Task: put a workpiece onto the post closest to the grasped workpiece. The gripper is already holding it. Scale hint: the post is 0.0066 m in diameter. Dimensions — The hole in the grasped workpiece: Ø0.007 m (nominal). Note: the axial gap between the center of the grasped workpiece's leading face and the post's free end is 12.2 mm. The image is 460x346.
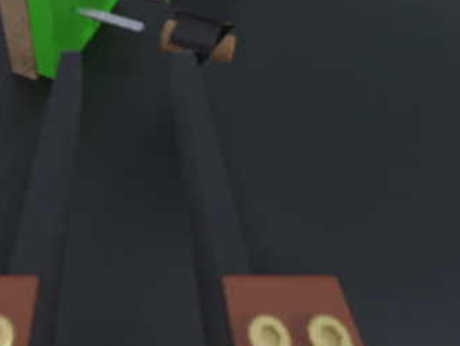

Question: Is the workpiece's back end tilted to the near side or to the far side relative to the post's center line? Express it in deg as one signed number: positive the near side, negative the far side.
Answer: 4
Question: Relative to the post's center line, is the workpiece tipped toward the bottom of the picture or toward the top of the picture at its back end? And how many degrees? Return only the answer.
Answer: 4 deg up
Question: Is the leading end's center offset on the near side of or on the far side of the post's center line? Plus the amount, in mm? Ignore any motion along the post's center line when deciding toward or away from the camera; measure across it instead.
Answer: Can't tell exactly from this view: probably between 0.0 mm and 17.0 mm to the far side. I'd look again from closer, or from another side.
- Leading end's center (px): [165, 34]
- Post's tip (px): [143, 29]
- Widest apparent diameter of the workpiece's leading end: 31 px
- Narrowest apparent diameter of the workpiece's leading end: 6 px
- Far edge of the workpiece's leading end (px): [168, 35]
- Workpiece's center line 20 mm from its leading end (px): [198, 42]
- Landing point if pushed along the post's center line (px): [146, 29]
